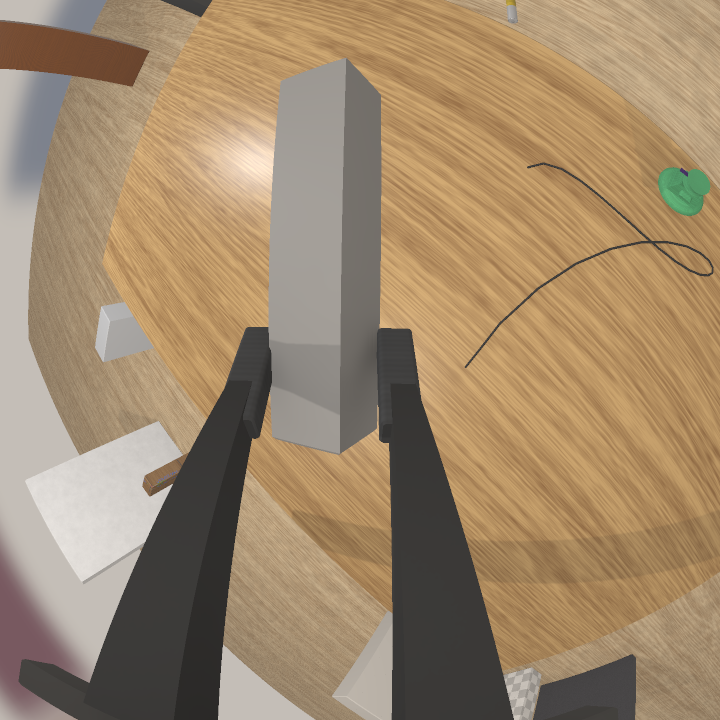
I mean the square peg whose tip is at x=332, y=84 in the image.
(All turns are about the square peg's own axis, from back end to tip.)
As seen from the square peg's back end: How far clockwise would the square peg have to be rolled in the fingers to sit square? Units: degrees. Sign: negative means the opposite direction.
27
